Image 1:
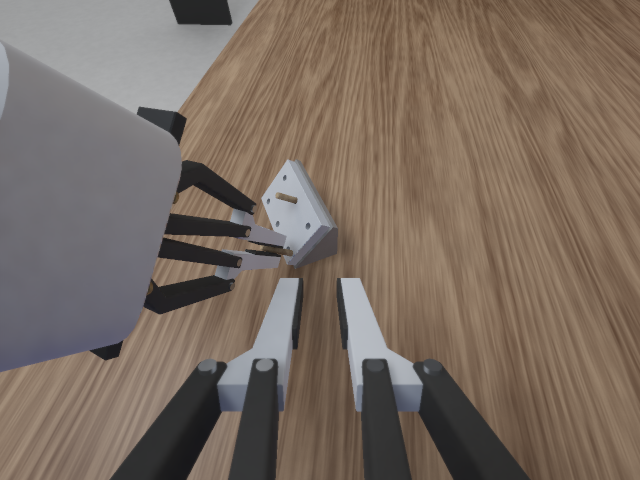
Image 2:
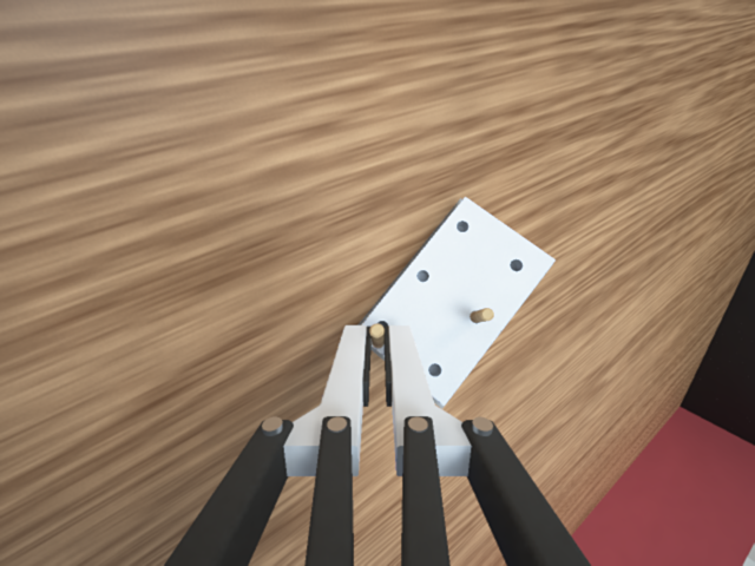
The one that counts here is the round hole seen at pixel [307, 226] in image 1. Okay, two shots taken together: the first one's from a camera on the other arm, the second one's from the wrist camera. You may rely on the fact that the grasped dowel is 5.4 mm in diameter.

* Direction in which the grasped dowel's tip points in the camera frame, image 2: [0.02, 0.34, 0.94]
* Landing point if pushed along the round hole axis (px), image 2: x=378, y=342
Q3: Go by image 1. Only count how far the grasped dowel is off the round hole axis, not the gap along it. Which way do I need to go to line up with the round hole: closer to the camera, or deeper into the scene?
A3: Closer to the camera.
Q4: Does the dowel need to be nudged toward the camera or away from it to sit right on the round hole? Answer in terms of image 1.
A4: Toward it
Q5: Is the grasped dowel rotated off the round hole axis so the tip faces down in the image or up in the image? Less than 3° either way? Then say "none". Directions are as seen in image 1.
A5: Down
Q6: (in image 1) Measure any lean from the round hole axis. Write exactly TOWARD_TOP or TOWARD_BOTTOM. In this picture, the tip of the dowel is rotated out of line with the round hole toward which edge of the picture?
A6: TOWARD_BOTTOM
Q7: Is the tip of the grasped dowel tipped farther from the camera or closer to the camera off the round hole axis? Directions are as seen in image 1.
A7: Closer
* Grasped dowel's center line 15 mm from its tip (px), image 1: x=275, y=249
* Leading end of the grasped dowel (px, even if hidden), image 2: x=378, y=342
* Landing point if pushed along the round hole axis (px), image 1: x=292, y=253
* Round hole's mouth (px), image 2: x=435, y=370
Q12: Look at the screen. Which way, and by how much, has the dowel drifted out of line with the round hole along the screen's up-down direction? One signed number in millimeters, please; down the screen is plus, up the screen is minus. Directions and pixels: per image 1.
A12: +24.1 mm
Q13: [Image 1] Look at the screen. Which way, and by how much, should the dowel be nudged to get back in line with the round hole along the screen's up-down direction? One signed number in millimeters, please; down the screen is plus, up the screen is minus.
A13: -24.1 mm
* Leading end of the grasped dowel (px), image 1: x=291, y=253
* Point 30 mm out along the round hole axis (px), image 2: x=443, y=379
